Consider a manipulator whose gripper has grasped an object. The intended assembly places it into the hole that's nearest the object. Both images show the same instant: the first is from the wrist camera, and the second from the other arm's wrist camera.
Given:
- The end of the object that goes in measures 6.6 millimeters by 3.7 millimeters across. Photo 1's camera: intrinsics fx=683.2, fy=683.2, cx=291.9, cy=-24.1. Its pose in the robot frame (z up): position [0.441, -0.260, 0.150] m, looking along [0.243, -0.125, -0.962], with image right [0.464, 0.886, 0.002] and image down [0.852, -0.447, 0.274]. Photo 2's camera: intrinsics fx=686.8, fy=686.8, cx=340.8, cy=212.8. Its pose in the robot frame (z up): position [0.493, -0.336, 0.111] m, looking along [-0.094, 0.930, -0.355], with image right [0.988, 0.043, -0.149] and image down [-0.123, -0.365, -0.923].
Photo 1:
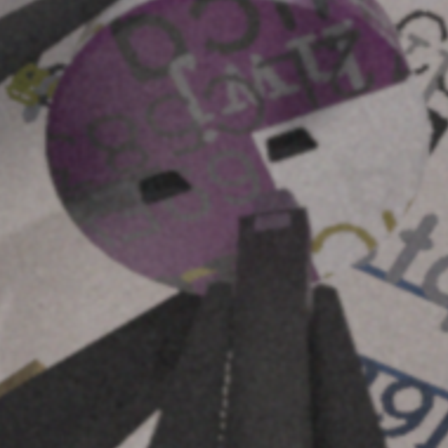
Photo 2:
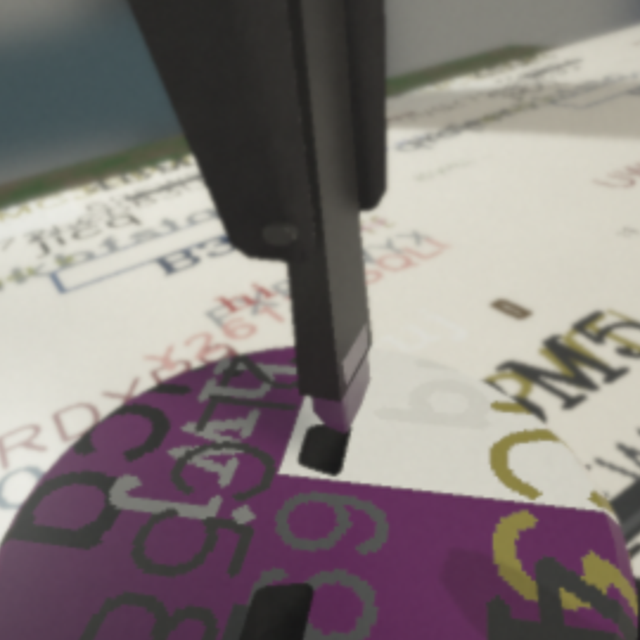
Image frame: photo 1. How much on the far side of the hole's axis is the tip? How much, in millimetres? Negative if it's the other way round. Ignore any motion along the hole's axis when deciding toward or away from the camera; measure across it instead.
3.2
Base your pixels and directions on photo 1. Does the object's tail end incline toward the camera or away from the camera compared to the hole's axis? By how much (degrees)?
3° toward
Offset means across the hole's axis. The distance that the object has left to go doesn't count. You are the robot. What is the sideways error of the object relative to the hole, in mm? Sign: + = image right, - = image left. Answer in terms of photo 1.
-2.2 mm
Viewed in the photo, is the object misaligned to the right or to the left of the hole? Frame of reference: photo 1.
Left
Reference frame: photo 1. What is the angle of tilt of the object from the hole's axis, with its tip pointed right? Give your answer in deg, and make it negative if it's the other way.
2
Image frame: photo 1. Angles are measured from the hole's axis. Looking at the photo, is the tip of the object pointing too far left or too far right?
It's pointing too far right.
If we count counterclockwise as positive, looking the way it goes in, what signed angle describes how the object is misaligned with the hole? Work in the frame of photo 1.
-10°
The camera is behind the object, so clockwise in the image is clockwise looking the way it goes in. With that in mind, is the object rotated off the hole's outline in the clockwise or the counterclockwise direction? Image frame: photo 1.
It's rotated off in the clockwise direction.
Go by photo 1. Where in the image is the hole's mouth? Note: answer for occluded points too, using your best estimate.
[289, 144]
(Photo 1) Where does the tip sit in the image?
[276, 196]
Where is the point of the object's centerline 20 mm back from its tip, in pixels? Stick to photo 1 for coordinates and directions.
[272, 324]
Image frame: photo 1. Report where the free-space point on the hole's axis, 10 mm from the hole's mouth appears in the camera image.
[293, 194]
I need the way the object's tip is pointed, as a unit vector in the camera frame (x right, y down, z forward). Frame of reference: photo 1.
[-0.01, -0.35, 0.94]
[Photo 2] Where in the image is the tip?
[342, 414]
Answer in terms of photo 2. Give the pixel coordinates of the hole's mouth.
[324, 446]
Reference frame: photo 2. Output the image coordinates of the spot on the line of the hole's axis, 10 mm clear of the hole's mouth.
[322, 359]
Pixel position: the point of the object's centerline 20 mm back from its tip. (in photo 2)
[321, 207]
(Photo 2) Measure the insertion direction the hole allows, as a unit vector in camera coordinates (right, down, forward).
[0.01, 0.92, 0.38]
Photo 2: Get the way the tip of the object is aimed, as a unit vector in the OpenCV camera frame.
[0.08, 0.92, 0.39]
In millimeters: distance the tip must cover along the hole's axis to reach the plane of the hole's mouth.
6.6 mm
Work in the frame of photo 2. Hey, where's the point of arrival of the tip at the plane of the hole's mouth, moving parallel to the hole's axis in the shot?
[343, 471]
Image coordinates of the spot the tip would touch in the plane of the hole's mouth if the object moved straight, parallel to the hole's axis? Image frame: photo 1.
[274, 164]
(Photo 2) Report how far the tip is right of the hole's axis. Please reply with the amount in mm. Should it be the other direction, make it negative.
1.7
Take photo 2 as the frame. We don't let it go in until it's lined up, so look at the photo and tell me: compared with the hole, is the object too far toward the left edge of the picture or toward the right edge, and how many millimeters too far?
Toward the right edge, 1.7 mm
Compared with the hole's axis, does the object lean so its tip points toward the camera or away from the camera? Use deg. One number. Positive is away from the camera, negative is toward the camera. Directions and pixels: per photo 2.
1
